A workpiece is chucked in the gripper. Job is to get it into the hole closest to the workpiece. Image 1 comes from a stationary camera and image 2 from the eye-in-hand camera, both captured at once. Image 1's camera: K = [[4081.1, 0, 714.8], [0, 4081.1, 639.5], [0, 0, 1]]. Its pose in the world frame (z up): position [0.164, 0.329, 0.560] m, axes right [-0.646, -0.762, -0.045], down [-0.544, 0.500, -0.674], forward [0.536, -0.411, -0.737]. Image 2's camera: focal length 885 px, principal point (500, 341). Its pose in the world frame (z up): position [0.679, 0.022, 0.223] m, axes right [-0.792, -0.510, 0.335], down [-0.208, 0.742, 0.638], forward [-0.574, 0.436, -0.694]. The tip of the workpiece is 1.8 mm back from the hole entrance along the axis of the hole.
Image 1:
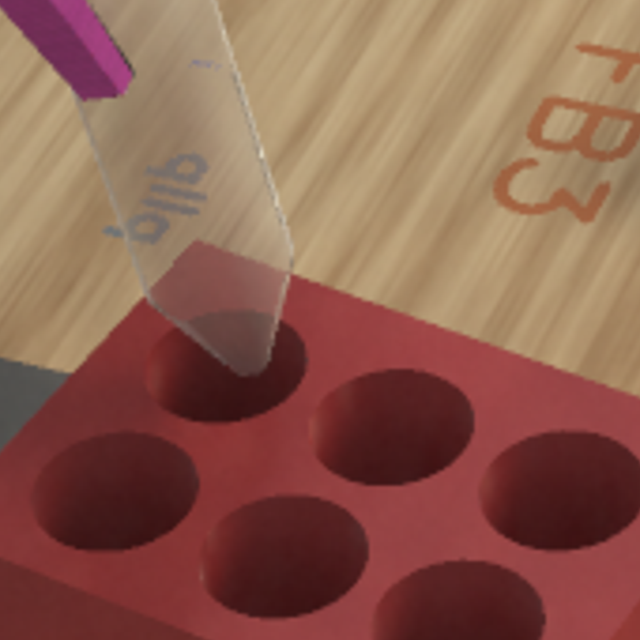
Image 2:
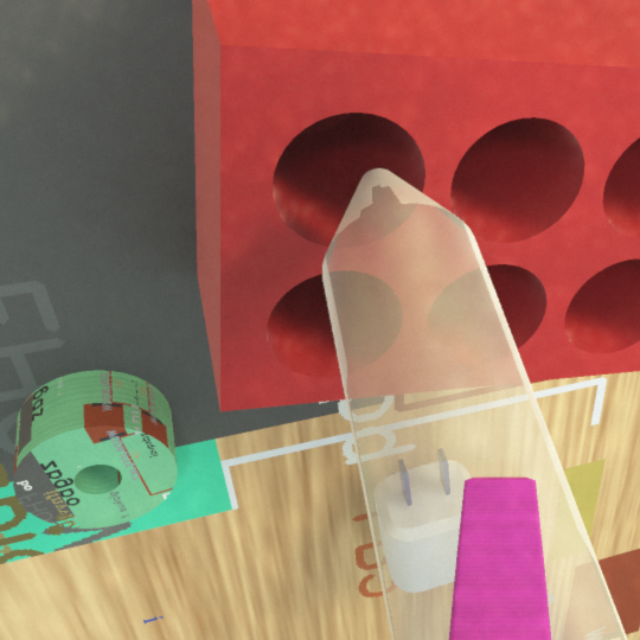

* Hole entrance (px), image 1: (226, 365)
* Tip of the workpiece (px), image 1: (249, 362)
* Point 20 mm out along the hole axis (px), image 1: (209, 278)
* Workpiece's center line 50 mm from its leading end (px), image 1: (178, 148)
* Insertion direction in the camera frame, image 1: [0.04, 0.67, 0.74]
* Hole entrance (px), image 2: (351, 183)
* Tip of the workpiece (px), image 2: (377, 183)
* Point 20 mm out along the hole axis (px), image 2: (377, 246)
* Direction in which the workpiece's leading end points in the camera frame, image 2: [-0.26, -0.71, 0.66]
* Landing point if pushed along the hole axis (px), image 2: (375, 178)
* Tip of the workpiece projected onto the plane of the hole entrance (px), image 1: (251, 369)
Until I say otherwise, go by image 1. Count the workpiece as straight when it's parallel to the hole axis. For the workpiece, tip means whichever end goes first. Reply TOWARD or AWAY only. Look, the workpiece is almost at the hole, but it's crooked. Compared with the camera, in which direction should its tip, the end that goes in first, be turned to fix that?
TOWARD
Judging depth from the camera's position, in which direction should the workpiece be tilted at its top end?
Away from the camera's position
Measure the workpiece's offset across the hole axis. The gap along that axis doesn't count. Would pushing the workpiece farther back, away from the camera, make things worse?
No
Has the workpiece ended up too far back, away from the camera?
No
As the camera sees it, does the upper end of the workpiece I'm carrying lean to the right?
No
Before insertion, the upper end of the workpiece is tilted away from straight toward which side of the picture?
Left
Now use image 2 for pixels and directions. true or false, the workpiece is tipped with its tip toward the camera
true
